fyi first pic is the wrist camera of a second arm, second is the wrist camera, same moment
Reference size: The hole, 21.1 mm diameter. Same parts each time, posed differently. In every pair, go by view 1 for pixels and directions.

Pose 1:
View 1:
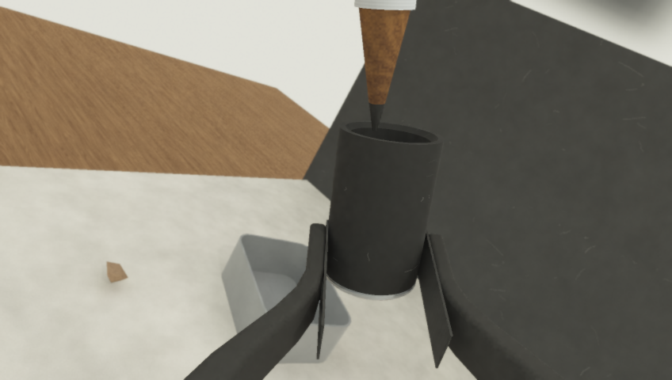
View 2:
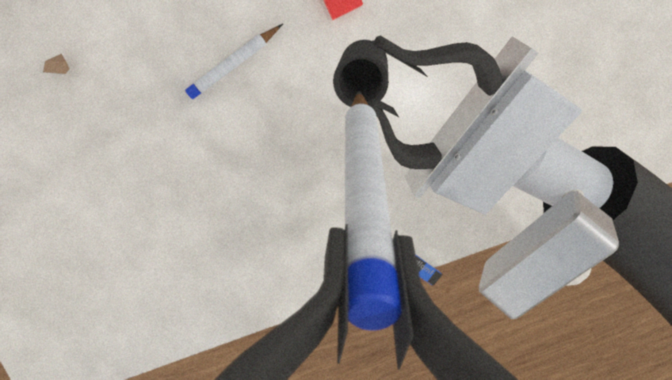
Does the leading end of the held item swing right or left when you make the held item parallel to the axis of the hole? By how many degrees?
Left, 3.3 degrees
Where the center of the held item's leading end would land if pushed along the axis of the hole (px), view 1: x=374, y=131
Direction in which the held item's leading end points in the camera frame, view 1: [-0.03, 0.89, 0.46]

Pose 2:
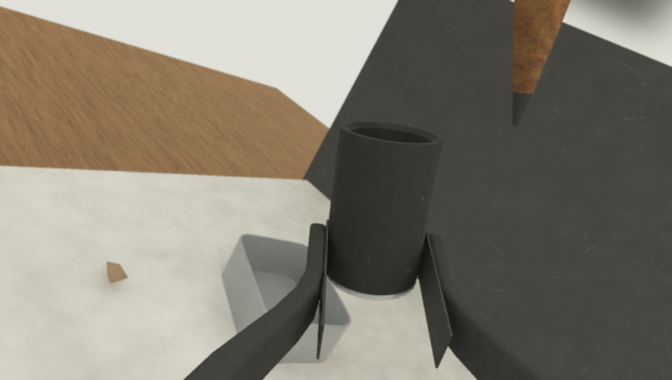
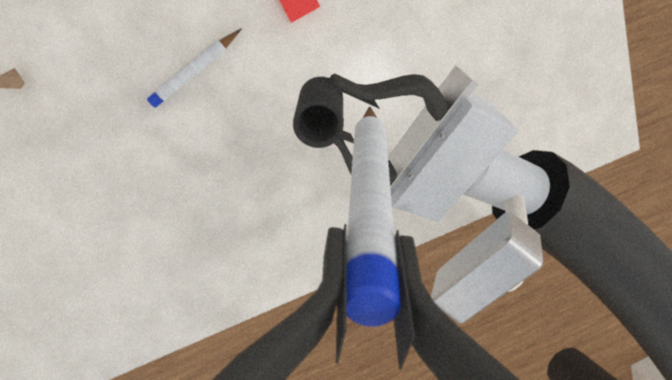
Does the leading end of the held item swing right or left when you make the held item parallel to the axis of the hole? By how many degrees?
Left, 2.0 degrees
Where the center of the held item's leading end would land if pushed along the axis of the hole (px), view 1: x=507, y=157
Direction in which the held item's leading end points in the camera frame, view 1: [-0.09, 0.96, 0.28]

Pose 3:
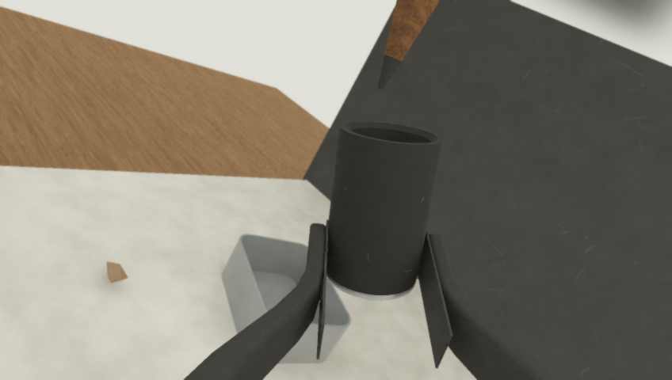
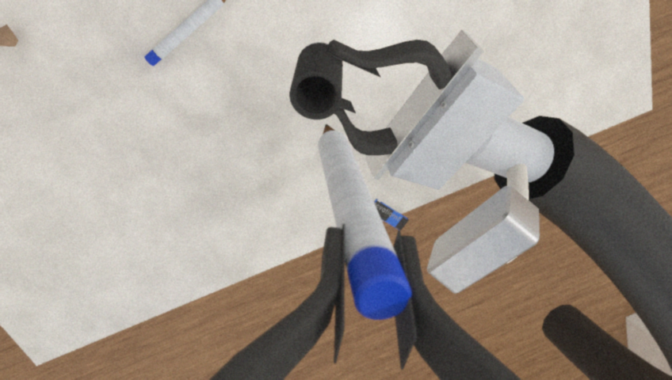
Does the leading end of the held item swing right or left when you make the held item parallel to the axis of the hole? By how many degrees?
Right, 14.7 degrees
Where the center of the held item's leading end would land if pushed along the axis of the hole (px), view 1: x=373, y=137
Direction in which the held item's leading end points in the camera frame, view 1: [-0.36, 0.88, 0.33]

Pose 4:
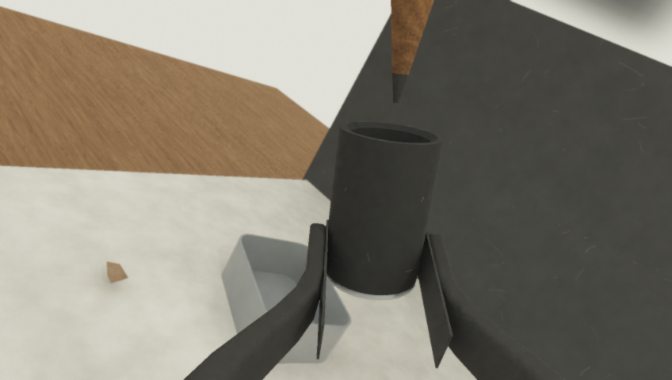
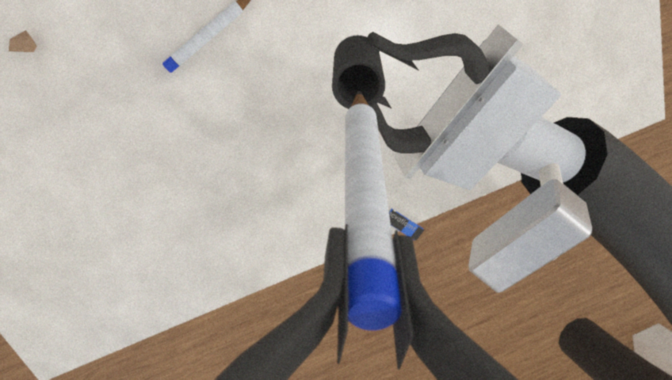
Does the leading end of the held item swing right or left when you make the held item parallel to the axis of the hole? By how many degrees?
0.0 degrees
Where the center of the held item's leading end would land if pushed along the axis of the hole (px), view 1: x=391, y=131
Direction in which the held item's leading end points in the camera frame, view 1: [-0.11, 0.94, 0.33]
